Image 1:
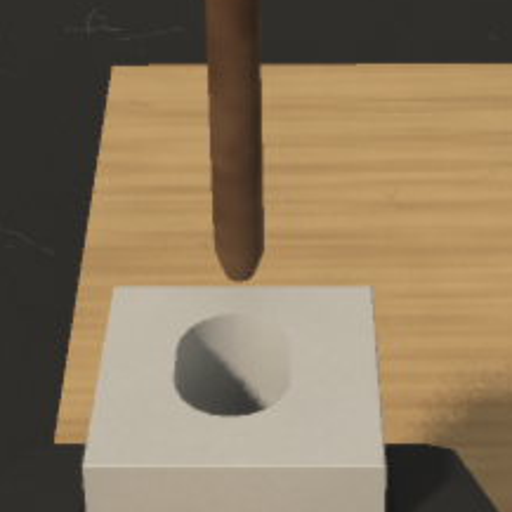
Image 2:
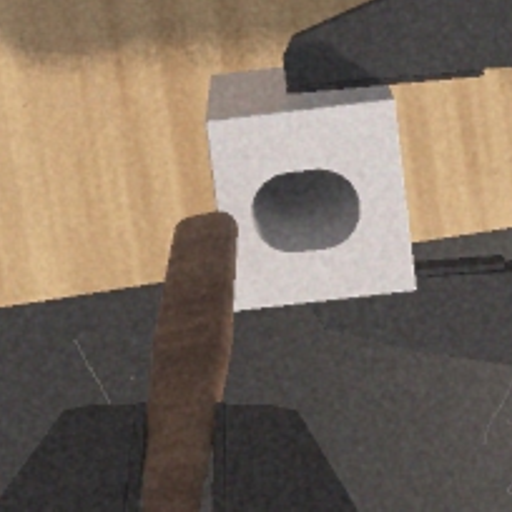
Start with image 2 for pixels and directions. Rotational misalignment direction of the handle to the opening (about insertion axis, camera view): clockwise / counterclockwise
counterclockwise

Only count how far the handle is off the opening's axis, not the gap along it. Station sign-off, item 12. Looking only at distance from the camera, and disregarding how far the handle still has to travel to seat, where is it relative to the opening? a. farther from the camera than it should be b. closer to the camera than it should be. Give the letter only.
a

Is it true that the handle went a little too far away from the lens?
Yes

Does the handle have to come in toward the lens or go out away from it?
in

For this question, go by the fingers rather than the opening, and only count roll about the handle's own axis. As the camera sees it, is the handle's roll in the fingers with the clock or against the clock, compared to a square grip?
against the clock

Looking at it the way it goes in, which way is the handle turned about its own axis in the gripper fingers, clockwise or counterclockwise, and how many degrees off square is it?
13° counterclockwise

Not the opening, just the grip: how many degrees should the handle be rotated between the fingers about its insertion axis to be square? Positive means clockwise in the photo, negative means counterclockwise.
13°

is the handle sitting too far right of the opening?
no
